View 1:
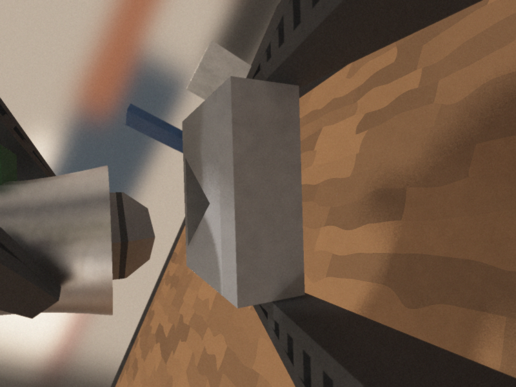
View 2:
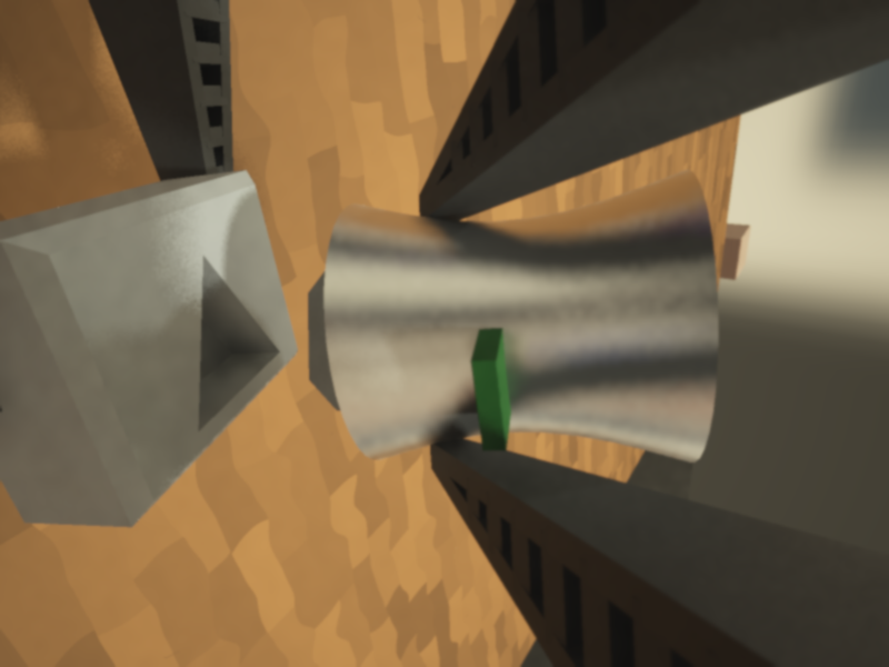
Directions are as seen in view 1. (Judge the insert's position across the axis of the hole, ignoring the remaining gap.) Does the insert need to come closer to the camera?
Yes.
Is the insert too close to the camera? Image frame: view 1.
No.
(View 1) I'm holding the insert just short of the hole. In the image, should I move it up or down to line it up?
up
